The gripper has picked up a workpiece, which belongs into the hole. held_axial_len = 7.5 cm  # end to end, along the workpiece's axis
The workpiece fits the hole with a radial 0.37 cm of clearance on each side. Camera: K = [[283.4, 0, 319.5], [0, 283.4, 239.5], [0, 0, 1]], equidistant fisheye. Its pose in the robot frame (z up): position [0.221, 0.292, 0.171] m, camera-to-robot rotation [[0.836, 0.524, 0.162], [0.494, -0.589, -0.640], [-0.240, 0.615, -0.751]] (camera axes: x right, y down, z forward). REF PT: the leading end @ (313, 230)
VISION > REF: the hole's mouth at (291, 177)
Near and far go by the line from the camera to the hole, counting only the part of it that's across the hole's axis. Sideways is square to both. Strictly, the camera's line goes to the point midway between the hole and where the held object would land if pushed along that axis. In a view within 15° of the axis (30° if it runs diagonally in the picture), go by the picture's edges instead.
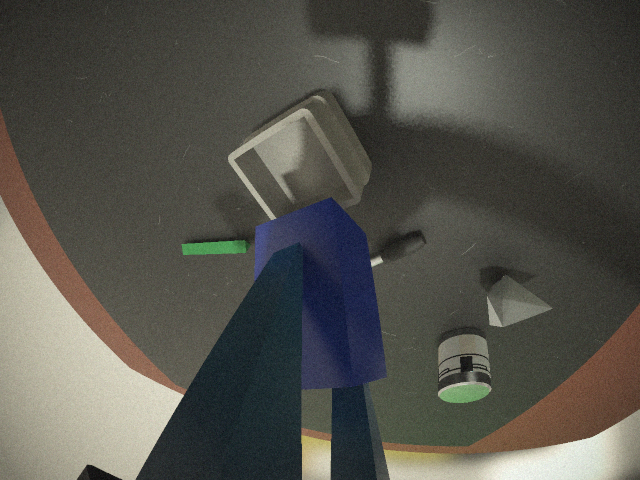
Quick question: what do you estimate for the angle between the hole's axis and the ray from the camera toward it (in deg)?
33
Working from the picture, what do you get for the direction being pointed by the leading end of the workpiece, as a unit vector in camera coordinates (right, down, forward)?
[-0.08, -0.89, 0.45]
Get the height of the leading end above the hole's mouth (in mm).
16.9
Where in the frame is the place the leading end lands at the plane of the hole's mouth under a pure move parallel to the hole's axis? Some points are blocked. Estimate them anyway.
(321, 212)
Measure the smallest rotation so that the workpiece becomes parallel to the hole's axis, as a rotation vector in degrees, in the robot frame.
[-12, -28, 0]
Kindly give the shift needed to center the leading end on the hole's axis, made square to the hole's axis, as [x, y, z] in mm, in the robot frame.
[-24.4, 8.8, 0.0]
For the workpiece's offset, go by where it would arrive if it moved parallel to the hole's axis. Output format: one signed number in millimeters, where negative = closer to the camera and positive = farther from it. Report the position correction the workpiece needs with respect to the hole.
-10.4
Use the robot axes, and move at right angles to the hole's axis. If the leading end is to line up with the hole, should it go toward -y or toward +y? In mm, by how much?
8.8 mm +y
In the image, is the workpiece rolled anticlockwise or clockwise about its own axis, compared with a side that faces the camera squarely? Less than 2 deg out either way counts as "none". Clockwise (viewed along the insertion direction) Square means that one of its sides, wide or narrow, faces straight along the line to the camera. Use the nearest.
Anticlockwise
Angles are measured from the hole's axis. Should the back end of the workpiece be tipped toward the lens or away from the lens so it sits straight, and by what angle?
Toward the lens, 15°
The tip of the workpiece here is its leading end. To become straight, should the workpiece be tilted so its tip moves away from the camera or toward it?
It should be tilted so its tip moves away from the camera.
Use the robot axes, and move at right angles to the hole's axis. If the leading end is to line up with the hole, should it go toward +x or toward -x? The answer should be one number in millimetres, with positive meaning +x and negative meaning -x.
-24.4
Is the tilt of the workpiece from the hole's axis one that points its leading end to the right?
No
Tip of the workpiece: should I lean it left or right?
Right.
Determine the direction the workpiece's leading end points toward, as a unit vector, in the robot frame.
[-0.46, 0.20, -0.86]
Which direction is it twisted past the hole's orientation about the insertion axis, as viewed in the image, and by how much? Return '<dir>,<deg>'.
clockwise,5
